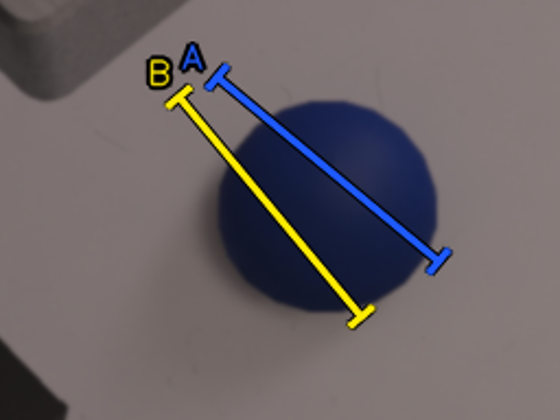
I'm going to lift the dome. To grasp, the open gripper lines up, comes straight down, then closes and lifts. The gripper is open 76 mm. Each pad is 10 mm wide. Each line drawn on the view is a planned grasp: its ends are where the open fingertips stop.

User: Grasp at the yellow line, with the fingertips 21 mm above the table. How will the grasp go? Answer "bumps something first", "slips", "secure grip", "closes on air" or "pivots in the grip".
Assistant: slips
